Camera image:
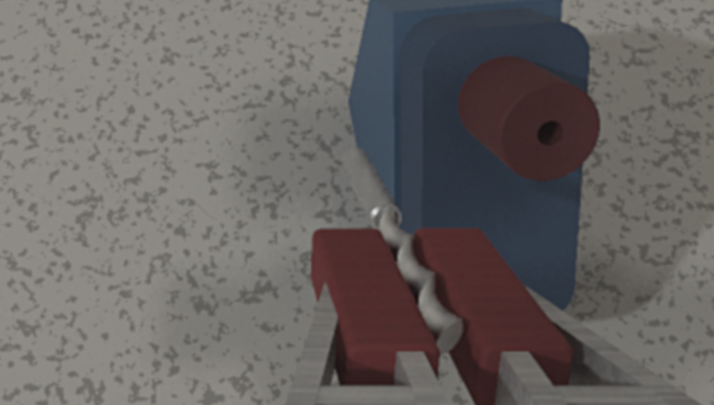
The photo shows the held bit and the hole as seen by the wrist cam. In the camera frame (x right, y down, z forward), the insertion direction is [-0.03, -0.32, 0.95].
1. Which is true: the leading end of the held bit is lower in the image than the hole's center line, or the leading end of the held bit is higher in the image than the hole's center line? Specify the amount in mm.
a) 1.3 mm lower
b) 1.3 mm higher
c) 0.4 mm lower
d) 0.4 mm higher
a

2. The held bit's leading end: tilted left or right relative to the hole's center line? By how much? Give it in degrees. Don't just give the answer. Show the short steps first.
Leading end at (354, 159)
50 mm back along its center line: (434, 311)
If it were straight, that would be at (453, 312)
The difference has a component of 18.0 px left
At about 9.44 px/mm, that's 18.0 / 9.44 = 1.9 mm
Its rear end leans asin(1.9 / 50) = 2° that way, so its leading end points right
Answer: right, 2°

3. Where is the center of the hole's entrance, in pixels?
(550, 133)

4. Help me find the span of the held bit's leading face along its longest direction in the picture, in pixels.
21 px

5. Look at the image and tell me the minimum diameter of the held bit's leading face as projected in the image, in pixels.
19 px

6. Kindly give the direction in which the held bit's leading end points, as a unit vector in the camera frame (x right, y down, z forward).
[0.00, -0.32, 0.95]

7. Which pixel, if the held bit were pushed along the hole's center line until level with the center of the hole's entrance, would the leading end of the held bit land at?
(344, 143)

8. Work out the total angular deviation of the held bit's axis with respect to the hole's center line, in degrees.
2°
